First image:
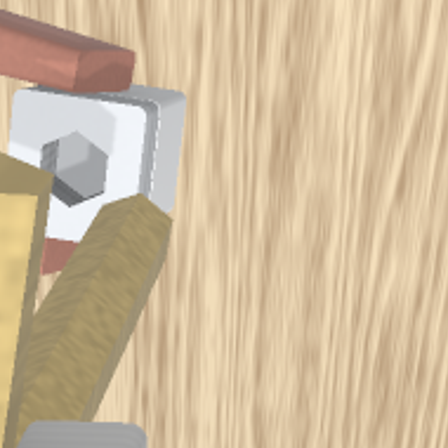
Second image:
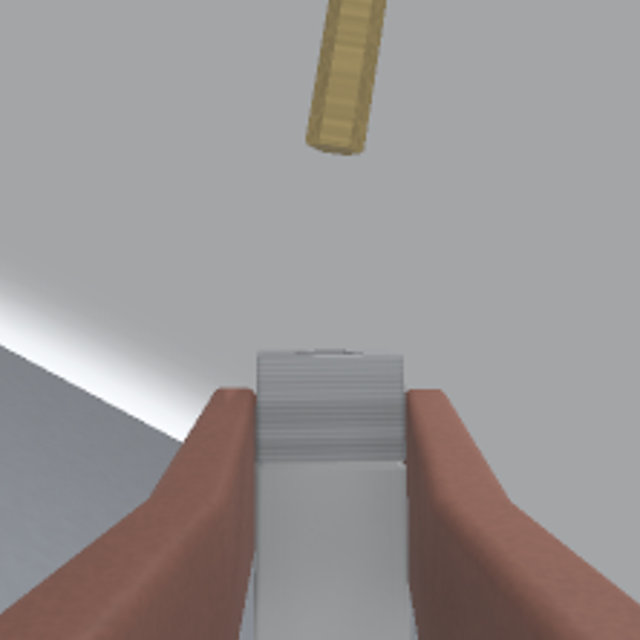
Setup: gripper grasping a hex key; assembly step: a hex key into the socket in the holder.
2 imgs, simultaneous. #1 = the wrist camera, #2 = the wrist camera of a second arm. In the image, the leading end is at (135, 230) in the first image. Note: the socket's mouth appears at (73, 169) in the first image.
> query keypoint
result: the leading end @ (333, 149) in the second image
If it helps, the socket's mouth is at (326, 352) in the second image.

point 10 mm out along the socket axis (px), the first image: (56, 177)
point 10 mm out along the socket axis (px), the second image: (325, 268)
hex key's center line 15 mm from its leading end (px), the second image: (350, 48)
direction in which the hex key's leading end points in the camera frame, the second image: [-0.16, 0.96, -0.24]
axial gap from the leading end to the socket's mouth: 27 mm
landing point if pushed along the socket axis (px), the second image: (335, 347)
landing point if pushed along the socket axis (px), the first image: (170, 201)
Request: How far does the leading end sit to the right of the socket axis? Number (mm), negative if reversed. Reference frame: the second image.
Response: 1
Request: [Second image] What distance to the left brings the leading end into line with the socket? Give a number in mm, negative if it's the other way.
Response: 1
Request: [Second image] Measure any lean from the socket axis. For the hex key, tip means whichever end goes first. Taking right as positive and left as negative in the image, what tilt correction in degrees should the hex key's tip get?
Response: 9.5°
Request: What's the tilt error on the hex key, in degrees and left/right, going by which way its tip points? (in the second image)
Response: 9.5° left
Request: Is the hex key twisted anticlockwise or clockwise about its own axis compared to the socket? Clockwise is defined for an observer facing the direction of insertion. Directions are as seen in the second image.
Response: clockwise
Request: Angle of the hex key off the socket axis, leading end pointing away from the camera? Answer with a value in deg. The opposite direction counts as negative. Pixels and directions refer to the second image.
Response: -1.6
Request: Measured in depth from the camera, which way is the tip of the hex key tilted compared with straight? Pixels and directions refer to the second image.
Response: Toward the camera
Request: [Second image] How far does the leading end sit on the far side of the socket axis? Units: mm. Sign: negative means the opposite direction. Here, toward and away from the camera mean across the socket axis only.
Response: 12
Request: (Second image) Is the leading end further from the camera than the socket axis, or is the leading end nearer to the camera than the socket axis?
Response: further
